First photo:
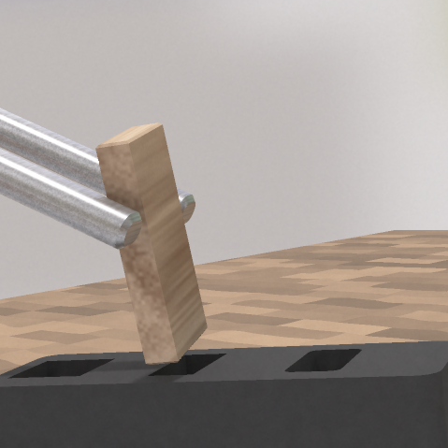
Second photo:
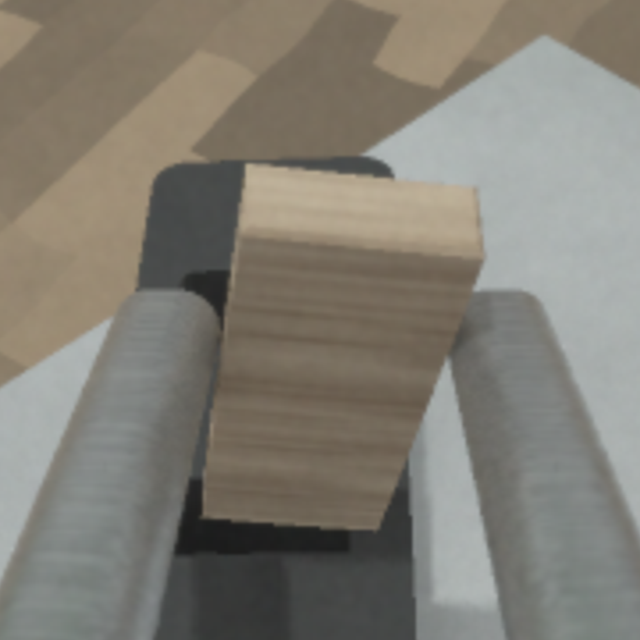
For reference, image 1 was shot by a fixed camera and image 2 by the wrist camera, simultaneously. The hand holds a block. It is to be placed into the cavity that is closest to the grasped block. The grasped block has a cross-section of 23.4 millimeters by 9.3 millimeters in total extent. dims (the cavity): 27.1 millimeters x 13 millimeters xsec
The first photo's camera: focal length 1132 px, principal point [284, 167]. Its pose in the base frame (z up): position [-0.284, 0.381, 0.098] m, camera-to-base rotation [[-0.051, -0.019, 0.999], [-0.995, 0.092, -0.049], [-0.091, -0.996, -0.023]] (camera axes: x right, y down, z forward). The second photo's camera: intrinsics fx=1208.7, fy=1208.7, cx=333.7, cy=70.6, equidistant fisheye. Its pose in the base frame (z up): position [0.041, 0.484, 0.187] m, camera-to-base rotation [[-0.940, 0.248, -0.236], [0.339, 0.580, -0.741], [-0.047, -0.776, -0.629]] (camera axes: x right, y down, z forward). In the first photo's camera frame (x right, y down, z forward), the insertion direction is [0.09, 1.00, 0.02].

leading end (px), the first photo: [178, 347]
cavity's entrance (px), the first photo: [188, 364]
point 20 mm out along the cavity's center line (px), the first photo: [182, 292]
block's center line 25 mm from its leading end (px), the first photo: [158, 260]
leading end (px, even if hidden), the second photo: [290, 496]
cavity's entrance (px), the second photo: [253, 516]
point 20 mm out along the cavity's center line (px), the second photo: [237, 438]
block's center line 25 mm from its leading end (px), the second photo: [315, 400]
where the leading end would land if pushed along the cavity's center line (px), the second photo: [293, 518]
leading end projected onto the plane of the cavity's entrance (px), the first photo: [180, 368]

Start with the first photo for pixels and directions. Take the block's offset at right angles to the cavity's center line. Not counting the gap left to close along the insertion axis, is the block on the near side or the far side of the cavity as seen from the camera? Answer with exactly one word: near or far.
near

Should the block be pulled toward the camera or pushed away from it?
pushed

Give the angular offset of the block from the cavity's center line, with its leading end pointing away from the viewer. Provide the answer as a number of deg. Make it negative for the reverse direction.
9

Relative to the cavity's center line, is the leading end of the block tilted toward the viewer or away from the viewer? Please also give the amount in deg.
9° away

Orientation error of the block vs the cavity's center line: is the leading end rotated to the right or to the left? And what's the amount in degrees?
7° right

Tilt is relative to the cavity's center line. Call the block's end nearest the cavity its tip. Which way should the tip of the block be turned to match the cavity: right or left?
Left
